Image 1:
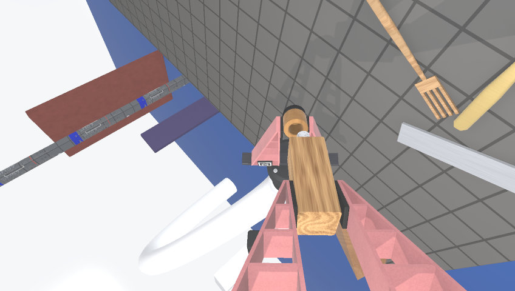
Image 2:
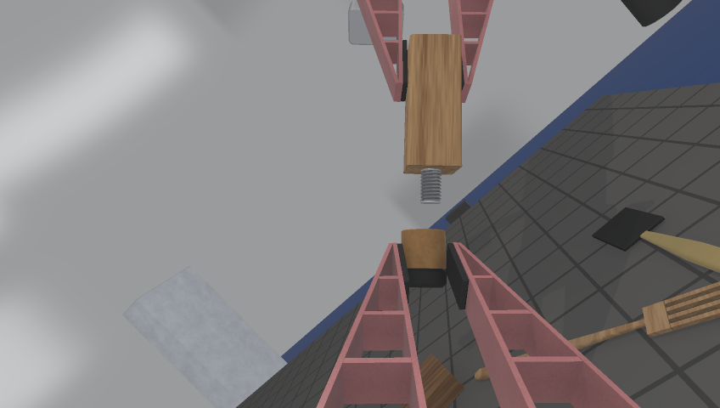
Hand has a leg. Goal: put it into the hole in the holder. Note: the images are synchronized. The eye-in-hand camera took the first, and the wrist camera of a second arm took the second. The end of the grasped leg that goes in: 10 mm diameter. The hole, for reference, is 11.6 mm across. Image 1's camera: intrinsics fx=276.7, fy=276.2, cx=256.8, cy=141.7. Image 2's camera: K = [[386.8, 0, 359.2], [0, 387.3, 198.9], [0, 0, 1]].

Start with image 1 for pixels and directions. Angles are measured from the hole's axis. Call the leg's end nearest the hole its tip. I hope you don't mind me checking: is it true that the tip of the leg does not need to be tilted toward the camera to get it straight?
Yes

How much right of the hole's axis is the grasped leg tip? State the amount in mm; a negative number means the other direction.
5

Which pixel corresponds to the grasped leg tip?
(303, 135)

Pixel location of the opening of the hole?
(295, 129)

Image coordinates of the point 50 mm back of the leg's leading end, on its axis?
(311, 186)

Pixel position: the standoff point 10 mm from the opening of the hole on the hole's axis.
(296, 136)

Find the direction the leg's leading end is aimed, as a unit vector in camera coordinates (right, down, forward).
[0.02, -0.66, 0.75]

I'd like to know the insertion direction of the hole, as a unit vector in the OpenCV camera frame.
[0.04, -0.60, 0.80]

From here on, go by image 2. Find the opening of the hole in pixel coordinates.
(423, 230)

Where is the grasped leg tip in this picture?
(430, 203)

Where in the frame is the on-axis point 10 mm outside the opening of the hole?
(422, 209)

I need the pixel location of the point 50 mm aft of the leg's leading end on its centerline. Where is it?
(431, 99)

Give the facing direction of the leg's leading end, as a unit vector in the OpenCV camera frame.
[-0.03, 0.99, -0.10]

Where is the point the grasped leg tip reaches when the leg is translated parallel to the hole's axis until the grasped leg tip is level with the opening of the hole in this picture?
(431, 231)

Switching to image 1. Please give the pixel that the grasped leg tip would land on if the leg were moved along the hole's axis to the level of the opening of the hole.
(301, 125)
